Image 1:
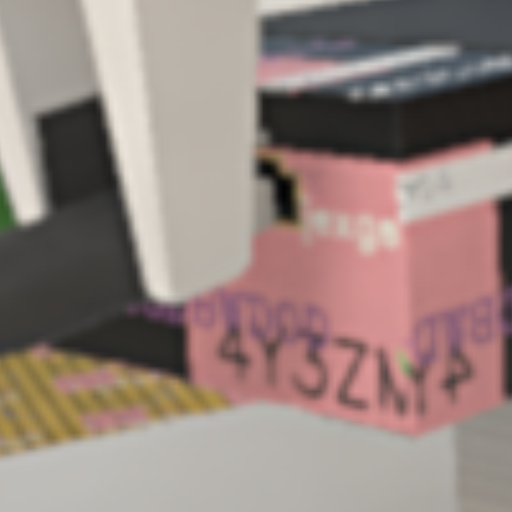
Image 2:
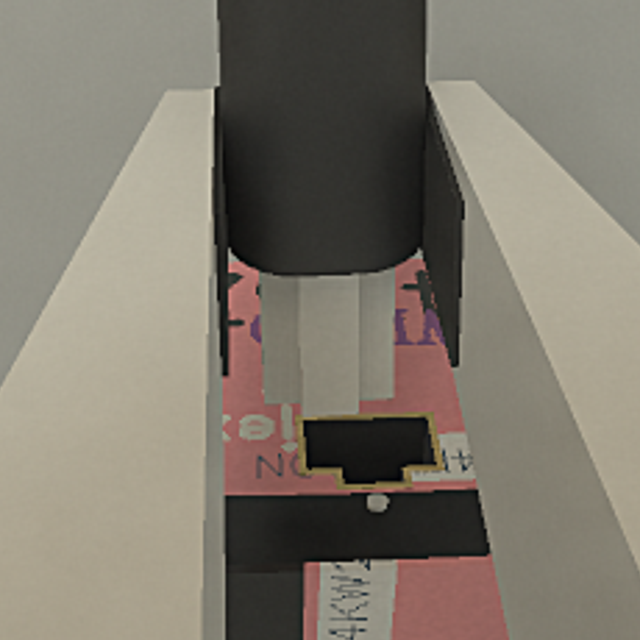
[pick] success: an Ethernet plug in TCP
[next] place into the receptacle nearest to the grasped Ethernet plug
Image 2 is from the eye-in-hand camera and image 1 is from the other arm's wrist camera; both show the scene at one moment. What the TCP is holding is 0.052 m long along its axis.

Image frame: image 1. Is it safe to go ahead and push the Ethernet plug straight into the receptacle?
No. Swing the Ethernet plug's back end 6 degrees toward the top of the picture, pivoting on its tip. Move the Ethernet plug 0.6 mm toward the bottom of the picture and 4.9 mm to the far side. Then slide it straight in.
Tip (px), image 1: (243, 198)
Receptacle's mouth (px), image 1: (268, 196)
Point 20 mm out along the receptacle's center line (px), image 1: (165, 222)
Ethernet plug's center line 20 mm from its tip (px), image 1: (141, 239)
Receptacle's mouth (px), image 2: (368, 443)
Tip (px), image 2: (326, 383)
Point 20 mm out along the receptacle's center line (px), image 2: (379, 273)
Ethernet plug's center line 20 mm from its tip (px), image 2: (324, 188)
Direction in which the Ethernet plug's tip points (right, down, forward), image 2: [0.03, 0.92, 0.38]
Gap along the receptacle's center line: 9.1 mm
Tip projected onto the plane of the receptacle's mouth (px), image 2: (323, 457)
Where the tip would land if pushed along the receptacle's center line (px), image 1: (289, 186)
